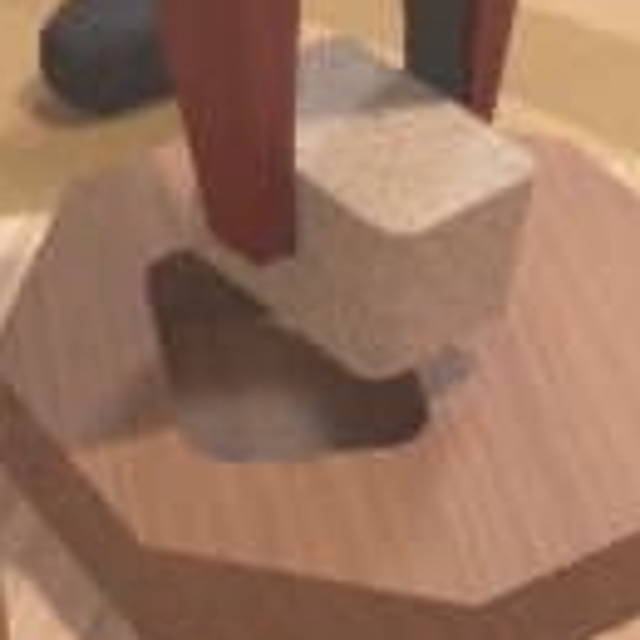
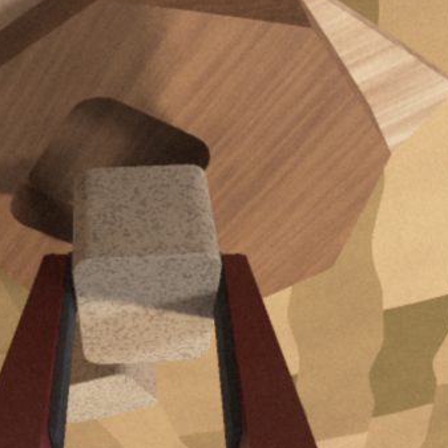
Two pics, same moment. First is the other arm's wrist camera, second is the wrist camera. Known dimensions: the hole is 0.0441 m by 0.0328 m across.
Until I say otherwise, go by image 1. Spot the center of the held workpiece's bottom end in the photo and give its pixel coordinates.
(345, 273)
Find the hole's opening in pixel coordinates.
(282, 343)
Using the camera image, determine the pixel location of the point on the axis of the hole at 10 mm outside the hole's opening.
(286, 284)
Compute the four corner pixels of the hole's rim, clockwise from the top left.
(137, 253), (366, 232), (441, 442), (187, 467)
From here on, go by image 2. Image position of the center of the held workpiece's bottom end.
(140, 227)
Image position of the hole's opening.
(105, 185)
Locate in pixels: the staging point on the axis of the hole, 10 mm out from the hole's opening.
(104, 218)
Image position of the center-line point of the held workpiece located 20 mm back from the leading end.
(146, 304)
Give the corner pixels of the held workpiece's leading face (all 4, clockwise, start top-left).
(72, 167), (207, 162), (196, 276), (85, 281)
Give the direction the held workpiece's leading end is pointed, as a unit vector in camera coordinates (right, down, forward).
[-0.06, -0.63, 0.78]
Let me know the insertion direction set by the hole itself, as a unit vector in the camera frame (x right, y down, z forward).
[-0.01, -0.61, 0.79]
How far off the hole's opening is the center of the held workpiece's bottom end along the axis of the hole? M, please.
0.010 m
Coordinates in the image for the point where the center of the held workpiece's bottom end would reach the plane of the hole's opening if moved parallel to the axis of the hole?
(140, 195)
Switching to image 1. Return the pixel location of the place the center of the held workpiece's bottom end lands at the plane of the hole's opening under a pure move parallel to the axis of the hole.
(340, 332)
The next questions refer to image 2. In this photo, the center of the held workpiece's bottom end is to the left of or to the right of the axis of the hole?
Right
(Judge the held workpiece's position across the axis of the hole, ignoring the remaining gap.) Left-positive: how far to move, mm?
8 mm
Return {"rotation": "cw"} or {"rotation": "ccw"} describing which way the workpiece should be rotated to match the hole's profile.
{"rotation": "cw"}
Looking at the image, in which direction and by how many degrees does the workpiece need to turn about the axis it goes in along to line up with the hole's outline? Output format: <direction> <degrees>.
clockwise 31
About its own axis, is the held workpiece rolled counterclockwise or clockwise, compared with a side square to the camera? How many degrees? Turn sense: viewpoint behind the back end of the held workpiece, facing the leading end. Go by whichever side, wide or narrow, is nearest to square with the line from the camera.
Clockwise, 2°
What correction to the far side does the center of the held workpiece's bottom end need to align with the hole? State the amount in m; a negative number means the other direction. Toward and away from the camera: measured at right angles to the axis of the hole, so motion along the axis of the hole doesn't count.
-0.003
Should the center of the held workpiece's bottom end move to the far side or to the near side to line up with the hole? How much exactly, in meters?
Near side, 0.003 m
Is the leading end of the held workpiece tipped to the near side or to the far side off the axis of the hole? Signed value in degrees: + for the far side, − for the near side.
-1
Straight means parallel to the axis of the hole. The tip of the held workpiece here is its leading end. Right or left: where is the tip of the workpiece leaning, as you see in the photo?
left
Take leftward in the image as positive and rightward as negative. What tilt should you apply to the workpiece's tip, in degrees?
-3°
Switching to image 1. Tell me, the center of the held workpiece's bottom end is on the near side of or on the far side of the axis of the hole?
Far side
